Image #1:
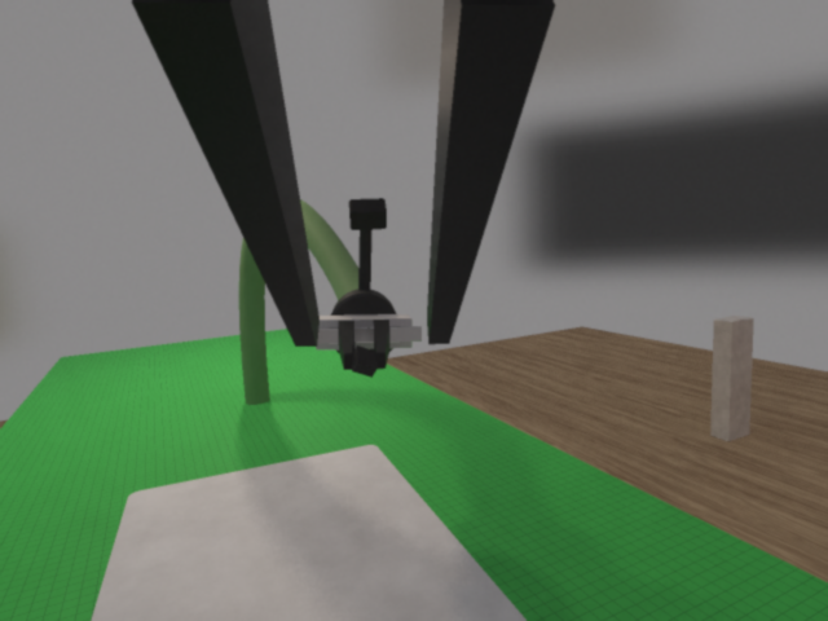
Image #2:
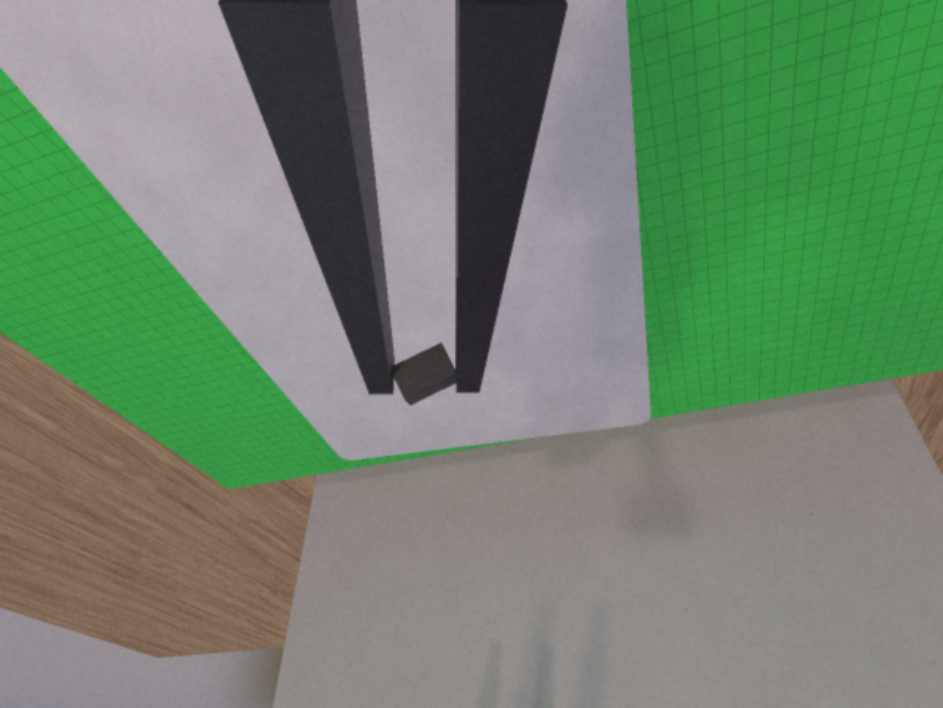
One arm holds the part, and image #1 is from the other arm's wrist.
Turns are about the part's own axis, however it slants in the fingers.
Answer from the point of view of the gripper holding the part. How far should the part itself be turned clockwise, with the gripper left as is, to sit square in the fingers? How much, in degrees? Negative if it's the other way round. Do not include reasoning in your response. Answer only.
25
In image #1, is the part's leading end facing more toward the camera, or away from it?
toward
